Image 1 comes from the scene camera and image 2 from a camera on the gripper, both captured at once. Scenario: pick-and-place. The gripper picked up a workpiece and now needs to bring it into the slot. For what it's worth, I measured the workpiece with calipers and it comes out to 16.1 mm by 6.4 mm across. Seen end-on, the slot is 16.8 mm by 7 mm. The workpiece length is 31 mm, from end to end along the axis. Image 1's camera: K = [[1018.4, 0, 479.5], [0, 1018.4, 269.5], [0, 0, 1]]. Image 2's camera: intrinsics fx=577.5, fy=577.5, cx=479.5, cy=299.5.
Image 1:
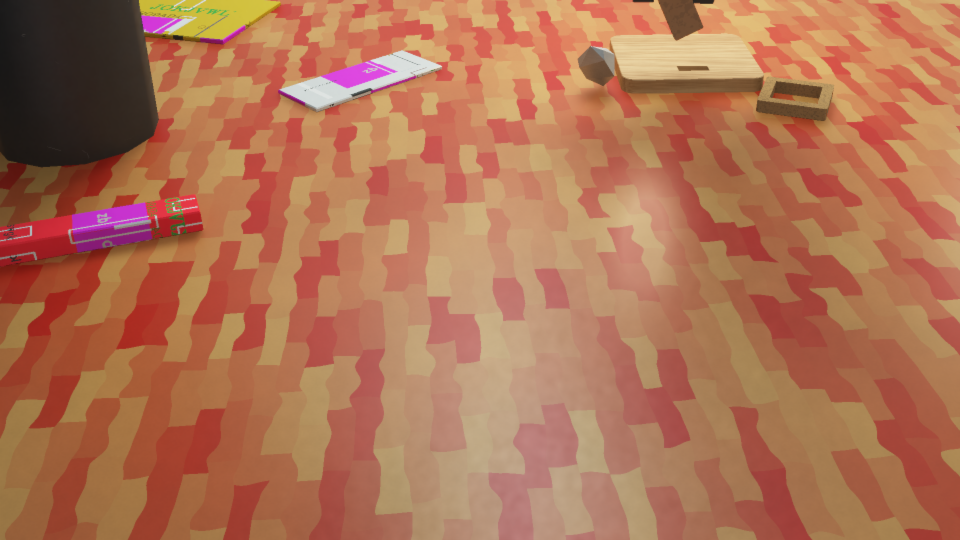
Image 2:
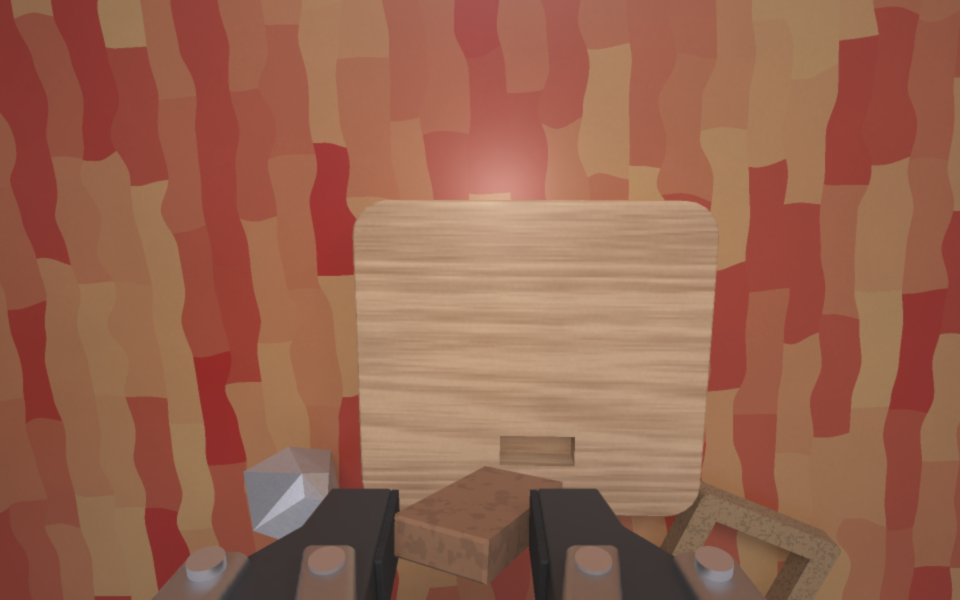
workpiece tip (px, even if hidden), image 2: [522, 489]
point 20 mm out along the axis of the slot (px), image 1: [696, 32]
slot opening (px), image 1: [693, 68]
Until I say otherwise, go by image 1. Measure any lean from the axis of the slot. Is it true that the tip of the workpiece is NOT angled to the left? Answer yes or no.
yes
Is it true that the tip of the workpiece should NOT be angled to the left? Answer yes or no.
no
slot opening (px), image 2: [537, 451]
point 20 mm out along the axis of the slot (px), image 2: [543, 497]
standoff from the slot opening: 19.2 mm
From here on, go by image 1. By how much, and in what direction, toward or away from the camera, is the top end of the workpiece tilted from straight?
5° away from the camera
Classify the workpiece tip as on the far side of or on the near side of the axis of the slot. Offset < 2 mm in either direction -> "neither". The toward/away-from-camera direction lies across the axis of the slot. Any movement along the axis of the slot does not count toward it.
neither
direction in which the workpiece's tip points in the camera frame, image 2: [0.47, 0.01, 0.88]
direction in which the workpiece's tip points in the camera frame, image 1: [0.45, 0.83, 0.33]
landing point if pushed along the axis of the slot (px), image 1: [685, 67]
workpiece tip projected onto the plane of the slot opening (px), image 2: [519, 446]
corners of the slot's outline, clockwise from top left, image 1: [676, 66], [707, 65], [709, 70], [678, 70]
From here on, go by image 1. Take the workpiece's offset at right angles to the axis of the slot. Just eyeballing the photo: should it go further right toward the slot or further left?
It should go further right.
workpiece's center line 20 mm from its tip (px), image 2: [473, 523]
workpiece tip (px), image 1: [689, 33]
